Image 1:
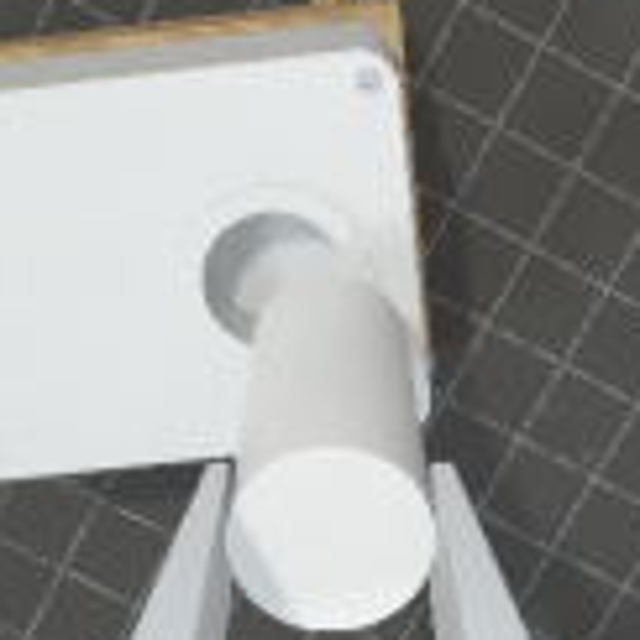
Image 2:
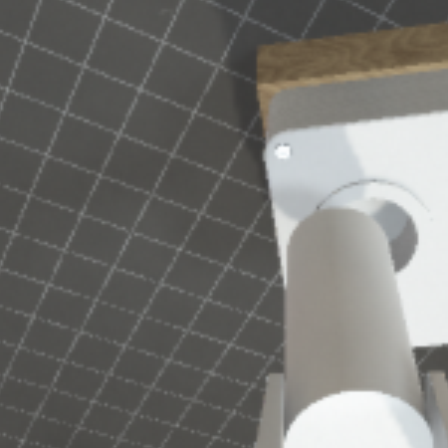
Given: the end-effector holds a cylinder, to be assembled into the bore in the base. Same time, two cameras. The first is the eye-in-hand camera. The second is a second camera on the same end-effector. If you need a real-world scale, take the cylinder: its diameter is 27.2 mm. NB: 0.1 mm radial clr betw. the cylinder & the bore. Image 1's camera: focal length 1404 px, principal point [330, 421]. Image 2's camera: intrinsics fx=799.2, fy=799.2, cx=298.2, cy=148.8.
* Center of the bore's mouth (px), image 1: [274, 282]
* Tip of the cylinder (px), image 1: [330, 346]
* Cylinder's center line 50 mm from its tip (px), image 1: [330, 466]
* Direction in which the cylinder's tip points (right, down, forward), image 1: [0.00, -0.40, 0.92]
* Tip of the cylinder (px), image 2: [337, 253]
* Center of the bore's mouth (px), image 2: [370, 240]
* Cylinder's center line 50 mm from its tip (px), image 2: [350, 372]
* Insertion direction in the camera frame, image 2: [-0.01, -0.37, 0.93]
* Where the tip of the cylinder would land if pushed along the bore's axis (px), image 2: [334, 221]
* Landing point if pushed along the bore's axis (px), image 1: [330, 313]
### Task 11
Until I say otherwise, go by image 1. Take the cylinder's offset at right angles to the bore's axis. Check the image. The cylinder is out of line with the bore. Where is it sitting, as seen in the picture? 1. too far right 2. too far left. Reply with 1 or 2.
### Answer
1
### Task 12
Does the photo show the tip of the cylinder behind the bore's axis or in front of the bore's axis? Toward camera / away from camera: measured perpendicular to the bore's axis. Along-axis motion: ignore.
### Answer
Behind
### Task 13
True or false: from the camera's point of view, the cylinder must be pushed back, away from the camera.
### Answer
False
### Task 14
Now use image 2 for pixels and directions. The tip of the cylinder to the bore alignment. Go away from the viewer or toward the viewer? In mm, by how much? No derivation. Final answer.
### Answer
Away, 7.7 mm
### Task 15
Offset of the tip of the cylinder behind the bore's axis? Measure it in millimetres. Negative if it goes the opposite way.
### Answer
-7.7
